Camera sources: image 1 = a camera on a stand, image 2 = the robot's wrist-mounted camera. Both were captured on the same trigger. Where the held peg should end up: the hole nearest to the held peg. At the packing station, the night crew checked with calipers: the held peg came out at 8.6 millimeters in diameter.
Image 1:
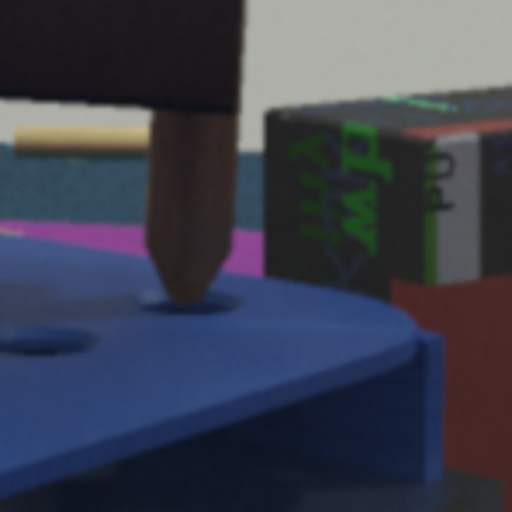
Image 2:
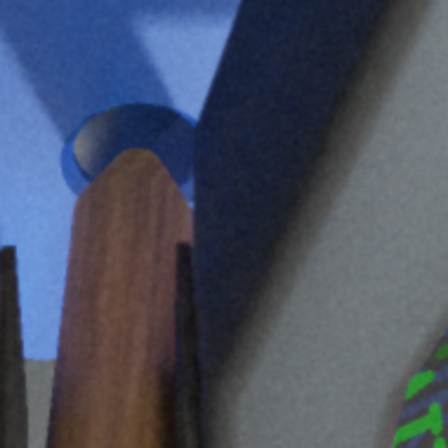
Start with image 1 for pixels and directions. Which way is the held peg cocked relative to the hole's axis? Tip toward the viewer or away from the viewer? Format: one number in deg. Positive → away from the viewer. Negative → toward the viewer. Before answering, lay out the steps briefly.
If it were straight, the held peg would be seen about 77° from end-on
It's seen about 72° from end-on
Its rear end leans 77 - 72 = 5° toward the viewer, so its tip points away from the viewer
Answer: 5
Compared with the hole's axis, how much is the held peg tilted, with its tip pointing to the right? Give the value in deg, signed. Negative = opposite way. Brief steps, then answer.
Tip at [184, 298]
10 mm back along its center line: [190, 196]
If it were straight, that would be at [185, 194]
The difference has a component of 5.6 px to the right
At about 10.59 px/mm, that's 5.6 / 10.59 = 0.5 mm
Its rear end leans asin(0.5 / 10) = 3° that way, so its tip points to the left
Answer: -3
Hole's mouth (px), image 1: [185, 301]
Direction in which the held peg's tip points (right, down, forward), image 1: [-0.04, 0.99, 0.15]
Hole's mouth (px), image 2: [138, 161]
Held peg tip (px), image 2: [138, 163]
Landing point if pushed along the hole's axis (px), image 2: [138, 160]
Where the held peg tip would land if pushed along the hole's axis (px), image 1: [184, 301]
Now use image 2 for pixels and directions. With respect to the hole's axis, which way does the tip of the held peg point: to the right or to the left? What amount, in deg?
Right, 6°
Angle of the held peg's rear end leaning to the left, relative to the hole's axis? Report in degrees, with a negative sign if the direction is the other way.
6
